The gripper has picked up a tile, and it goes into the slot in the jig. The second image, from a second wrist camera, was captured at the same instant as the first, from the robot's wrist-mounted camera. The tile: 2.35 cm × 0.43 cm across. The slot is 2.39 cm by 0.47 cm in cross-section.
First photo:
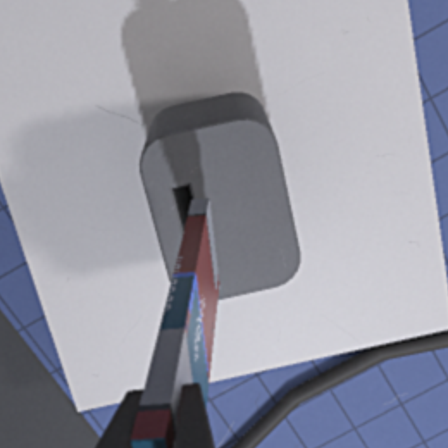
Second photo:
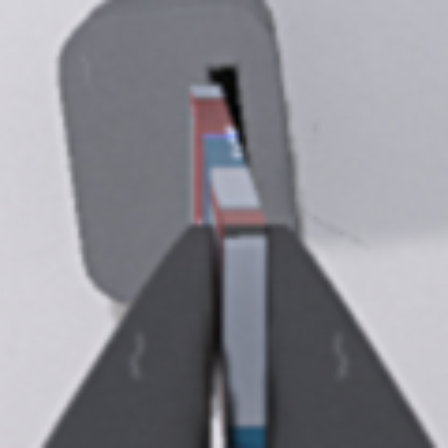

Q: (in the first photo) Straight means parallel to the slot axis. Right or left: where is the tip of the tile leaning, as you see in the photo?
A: right

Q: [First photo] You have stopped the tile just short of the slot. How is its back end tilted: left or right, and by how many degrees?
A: Left, 4°

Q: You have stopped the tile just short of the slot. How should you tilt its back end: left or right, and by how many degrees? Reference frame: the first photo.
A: Right, 4°

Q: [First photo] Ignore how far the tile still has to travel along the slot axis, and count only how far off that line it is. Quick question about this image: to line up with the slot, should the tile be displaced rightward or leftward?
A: It should be displaced leftward.

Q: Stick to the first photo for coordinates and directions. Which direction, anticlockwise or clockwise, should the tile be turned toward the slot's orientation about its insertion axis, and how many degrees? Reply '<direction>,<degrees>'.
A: anticlockwise,7

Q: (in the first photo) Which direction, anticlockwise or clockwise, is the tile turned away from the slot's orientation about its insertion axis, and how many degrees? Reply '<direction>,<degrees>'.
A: clockwise,7

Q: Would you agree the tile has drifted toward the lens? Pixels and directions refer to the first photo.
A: Yes

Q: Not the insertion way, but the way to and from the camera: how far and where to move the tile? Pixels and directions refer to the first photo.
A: 1.2 mm farther from the camera

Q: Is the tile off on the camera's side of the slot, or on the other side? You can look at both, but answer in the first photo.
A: the camera's side
